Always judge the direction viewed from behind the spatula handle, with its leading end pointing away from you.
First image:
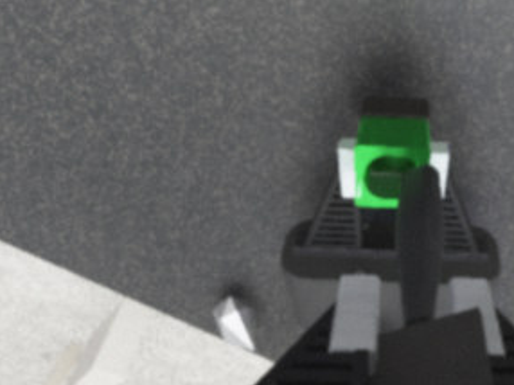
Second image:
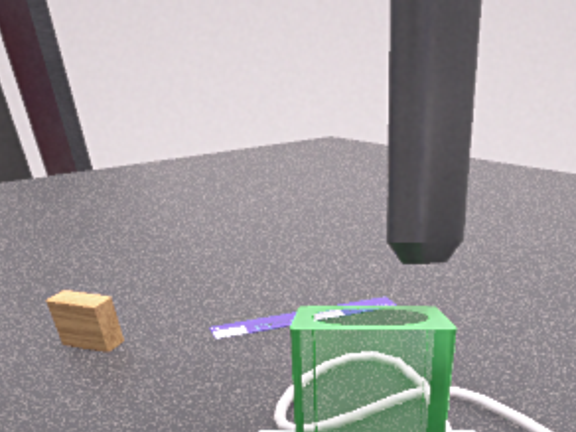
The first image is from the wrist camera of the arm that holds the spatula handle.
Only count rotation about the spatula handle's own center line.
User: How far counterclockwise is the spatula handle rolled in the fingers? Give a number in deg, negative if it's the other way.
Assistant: 24.1
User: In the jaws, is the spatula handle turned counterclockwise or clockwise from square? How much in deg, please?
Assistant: Counterclockwise, 24.1 degrees
